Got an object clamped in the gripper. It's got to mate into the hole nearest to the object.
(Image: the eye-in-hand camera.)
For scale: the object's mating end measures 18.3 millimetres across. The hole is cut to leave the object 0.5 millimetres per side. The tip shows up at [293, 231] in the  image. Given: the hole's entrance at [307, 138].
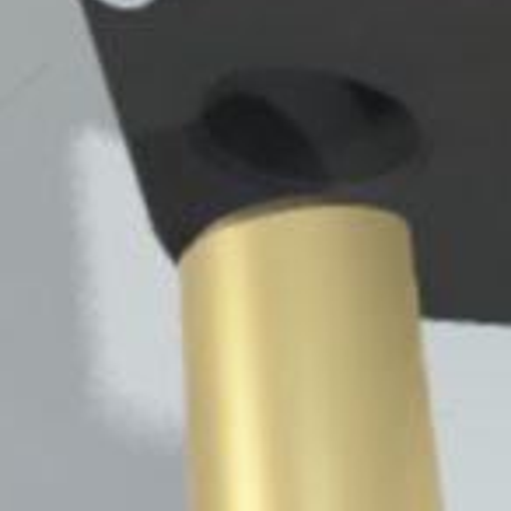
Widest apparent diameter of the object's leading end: 190 px
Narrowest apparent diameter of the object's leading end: 64 px
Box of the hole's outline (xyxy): [195, 75, 417, 195]
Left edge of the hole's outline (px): [196, 117]
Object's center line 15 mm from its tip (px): [310, 424]
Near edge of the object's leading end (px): [305, 196]
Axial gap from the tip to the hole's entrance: 9.2 mm
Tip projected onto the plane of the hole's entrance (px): [317, 131]
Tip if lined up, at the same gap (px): [283, 237]
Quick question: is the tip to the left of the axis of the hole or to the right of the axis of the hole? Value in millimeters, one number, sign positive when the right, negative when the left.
0.7
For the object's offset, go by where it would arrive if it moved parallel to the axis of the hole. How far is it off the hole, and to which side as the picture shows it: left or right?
0.7 mm to the right
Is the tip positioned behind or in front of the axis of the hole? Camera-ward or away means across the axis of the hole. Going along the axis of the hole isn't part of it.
In front
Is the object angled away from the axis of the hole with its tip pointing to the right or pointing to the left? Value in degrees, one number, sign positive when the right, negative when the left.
-18
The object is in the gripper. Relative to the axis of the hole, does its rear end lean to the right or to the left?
Right
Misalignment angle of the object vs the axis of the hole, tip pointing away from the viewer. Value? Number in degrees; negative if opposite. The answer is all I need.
-6
